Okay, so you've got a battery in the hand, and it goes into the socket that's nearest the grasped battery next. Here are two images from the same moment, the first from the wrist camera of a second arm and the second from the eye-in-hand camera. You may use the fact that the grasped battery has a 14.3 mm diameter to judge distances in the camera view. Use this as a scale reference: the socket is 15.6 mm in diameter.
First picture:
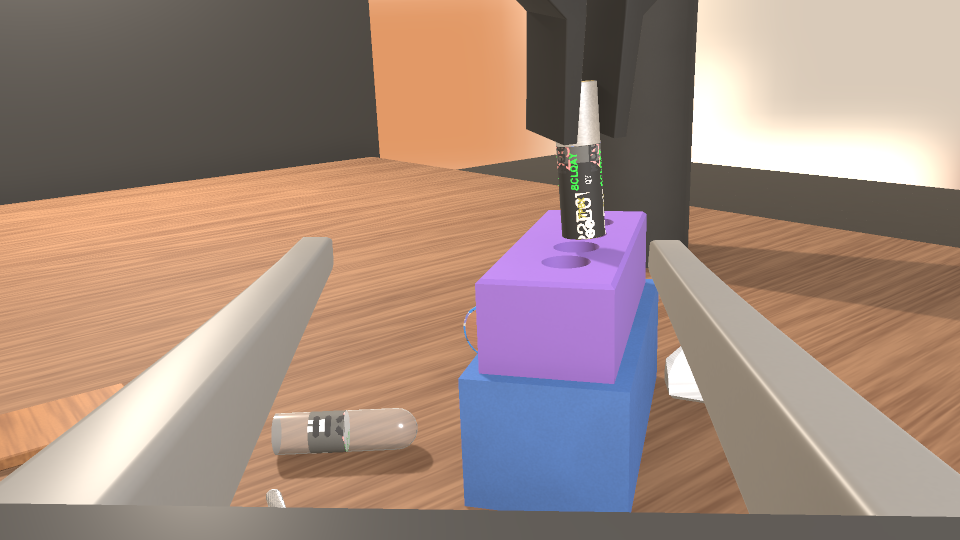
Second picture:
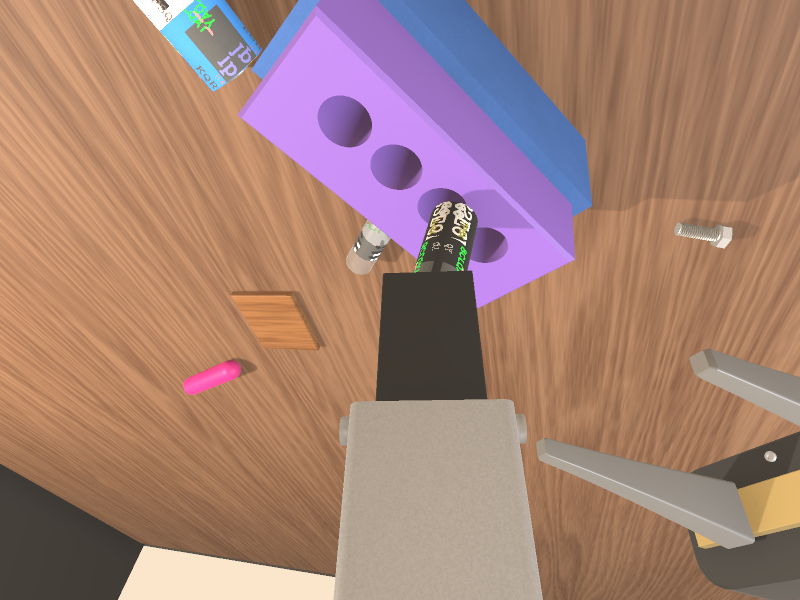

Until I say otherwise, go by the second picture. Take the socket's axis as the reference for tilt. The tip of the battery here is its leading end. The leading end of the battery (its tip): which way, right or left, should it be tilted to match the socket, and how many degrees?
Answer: Left, 3°

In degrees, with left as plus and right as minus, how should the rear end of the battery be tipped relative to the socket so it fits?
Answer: -3°
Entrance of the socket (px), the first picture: (576, 246)
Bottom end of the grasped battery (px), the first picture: (583, 235)
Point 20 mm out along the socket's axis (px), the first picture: (575, 188)
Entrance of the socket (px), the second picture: (442, 208)
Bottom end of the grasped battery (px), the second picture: (454, 219)
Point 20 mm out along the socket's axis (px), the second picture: (433, 253)
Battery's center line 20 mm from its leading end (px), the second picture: (441, 266)
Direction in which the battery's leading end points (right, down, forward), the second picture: [0.25, -0.75, 0.61]
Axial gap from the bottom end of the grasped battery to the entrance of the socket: 4.7 mm
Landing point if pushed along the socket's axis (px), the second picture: (456, 209)
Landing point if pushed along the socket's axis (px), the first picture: (583, 249)
